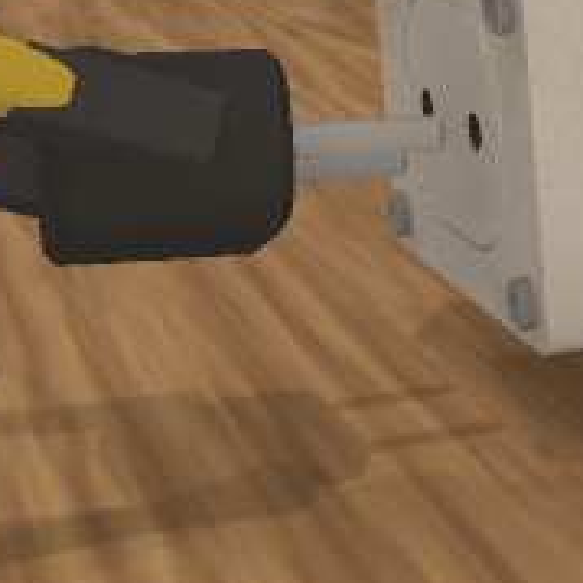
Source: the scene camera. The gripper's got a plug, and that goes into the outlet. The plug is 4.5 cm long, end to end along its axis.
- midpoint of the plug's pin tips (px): (421, 147)
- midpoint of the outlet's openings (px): (450, 119)
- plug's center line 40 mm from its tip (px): (85, 163)
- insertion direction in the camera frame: [0.95, -0.15, 0.26]
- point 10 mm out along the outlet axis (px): (373, 130)
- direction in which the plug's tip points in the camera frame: [0.97, -0.05, 0.23]
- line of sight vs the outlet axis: 73 degrees
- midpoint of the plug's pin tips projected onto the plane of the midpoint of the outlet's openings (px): (475, 139)
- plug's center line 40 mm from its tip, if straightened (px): (89, 197)

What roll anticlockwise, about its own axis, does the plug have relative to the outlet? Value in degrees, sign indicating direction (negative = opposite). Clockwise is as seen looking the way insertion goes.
20

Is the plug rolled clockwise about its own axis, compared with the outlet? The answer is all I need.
no

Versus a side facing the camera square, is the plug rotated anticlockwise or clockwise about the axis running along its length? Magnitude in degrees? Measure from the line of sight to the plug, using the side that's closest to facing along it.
anticlockwise, 9 degrees

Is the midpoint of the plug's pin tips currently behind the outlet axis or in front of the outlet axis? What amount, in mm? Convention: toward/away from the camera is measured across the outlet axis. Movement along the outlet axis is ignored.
in front, 9.0 mm

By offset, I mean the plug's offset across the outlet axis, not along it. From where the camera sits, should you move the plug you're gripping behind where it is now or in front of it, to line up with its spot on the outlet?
Behind

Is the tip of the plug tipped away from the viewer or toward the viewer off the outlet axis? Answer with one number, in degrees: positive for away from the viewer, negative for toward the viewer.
-1

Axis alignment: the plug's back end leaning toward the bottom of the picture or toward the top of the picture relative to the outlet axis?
up

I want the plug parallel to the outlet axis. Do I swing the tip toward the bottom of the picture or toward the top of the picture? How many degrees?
up, 6 degrees
